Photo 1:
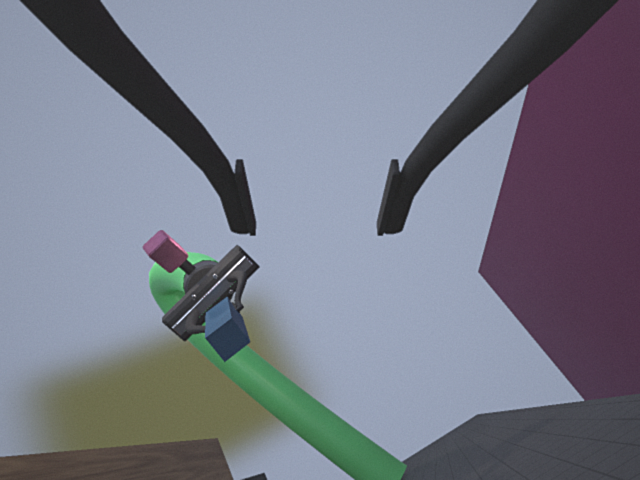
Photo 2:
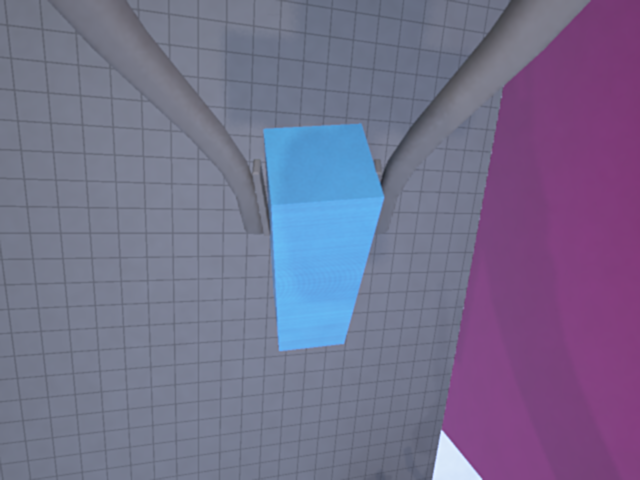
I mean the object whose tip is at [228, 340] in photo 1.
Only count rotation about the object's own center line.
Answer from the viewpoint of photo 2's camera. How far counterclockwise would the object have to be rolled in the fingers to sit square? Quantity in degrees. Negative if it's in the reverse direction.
-8
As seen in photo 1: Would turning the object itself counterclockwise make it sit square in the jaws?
Yes
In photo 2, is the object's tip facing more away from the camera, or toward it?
Away
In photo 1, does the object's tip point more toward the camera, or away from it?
Toward
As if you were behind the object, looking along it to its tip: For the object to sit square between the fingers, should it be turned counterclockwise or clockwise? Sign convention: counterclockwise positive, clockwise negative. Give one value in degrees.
-8
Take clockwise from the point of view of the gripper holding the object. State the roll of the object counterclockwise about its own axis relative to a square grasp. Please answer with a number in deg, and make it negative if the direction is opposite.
8
